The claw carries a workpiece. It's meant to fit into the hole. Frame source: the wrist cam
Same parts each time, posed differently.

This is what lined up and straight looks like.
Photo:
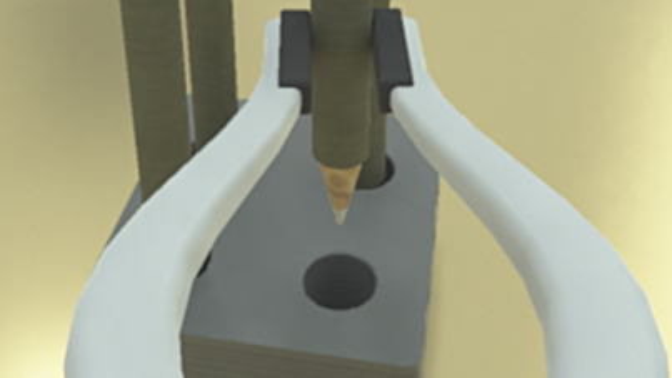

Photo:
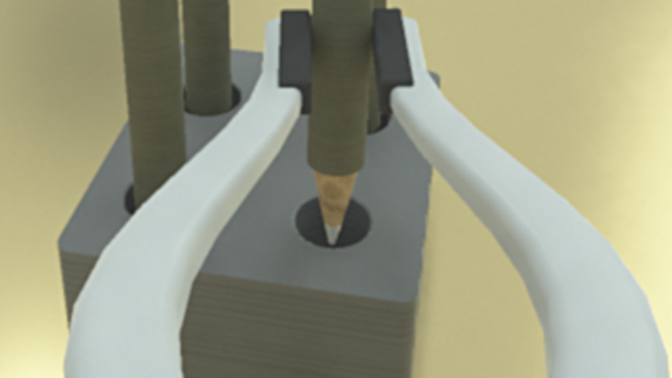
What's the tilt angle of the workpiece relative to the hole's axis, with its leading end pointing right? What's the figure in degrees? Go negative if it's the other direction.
-1
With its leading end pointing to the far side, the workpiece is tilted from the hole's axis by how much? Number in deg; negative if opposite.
-7
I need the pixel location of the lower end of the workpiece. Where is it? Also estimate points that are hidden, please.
(332, 242)
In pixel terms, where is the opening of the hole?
(332, 219)

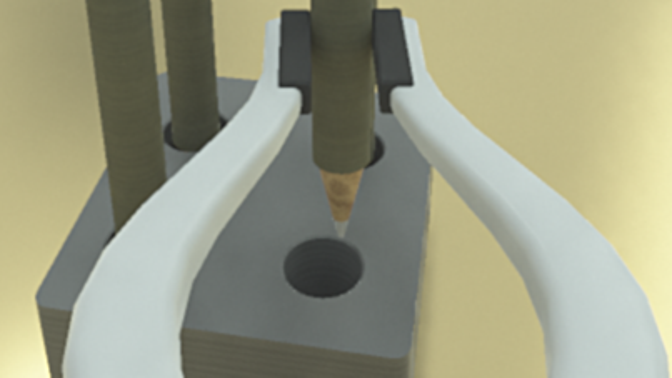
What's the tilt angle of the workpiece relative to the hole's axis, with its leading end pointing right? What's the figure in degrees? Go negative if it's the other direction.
0
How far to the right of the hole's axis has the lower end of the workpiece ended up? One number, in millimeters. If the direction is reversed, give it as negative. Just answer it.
4
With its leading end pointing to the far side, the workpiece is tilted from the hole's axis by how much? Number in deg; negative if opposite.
-5
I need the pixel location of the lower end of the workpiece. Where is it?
(341, 235)
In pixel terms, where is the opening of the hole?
(322, 265)

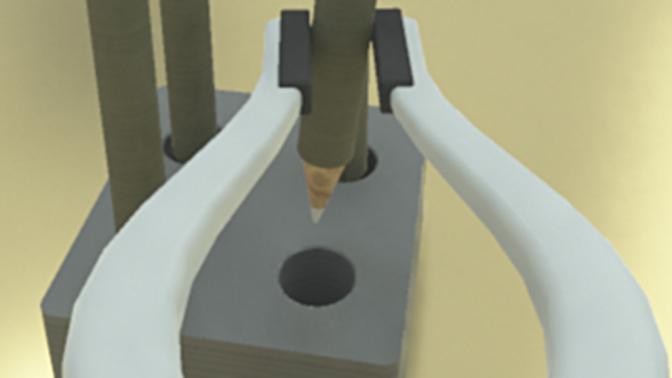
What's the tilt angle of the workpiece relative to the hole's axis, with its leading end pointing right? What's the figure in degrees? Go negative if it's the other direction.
-6
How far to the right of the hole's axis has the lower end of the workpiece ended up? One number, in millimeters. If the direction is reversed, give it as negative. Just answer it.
0
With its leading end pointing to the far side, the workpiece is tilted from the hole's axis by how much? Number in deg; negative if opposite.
0
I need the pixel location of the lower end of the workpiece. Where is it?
(315, 220)
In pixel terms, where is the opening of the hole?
(316, 274)

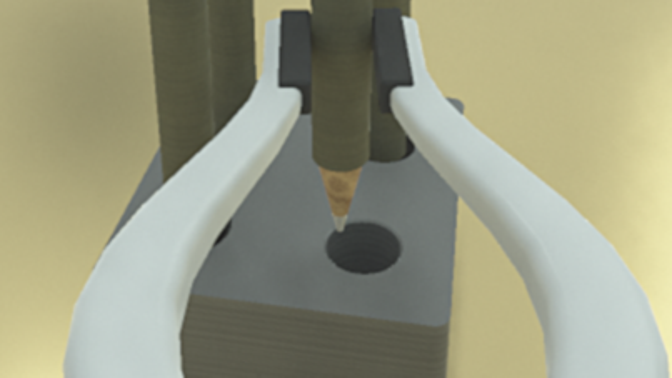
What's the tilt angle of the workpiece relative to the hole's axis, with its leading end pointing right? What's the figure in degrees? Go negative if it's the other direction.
0
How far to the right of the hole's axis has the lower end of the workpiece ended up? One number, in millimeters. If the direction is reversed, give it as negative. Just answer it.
-5
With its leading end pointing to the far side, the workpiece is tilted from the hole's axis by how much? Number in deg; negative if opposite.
0
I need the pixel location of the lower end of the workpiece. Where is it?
(339, 229)
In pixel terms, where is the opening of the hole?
(363, 245)

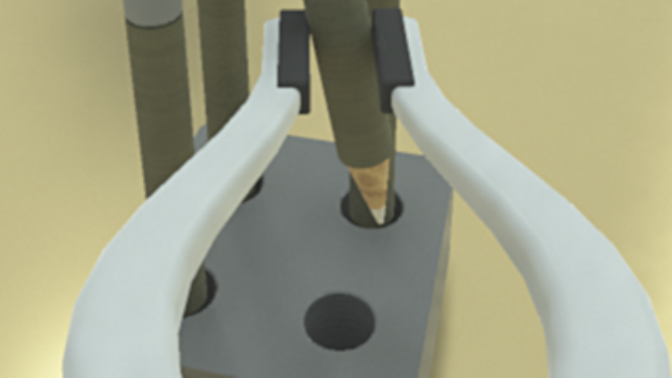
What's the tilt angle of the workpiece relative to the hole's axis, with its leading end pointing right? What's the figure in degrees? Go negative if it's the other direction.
10
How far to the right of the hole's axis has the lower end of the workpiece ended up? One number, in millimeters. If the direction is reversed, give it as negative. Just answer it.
9
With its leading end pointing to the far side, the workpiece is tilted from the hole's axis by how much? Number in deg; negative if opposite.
0
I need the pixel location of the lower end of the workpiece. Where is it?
(380, 221)
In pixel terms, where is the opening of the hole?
(339, 319)

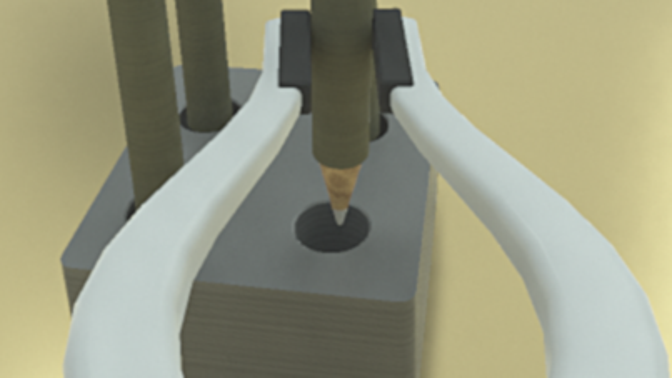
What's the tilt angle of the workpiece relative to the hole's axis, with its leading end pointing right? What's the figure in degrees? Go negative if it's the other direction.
-2
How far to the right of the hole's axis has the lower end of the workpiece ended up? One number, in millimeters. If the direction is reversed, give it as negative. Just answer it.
2
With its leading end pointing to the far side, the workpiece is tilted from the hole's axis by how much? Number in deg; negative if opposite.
3
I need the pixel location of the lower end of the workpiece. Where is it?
(339, 222)
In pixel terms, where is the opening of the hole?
(331, 225)

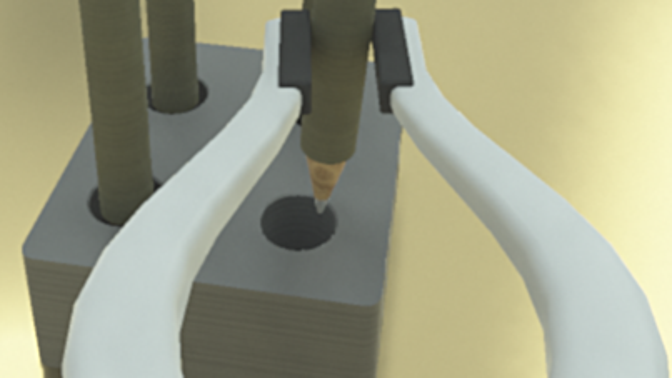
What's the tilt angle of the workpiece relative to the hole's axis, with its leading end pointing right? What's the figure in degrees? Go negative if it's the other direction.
-3
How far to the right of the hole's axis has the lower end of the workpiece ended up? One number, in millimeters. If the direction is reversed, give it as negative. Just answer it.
5
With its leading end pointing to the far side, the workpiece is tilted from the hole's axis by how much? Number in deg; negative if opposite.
3
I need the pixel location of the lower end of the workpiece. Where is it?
(320, 210)
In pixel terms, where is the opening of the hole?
(298, 220)
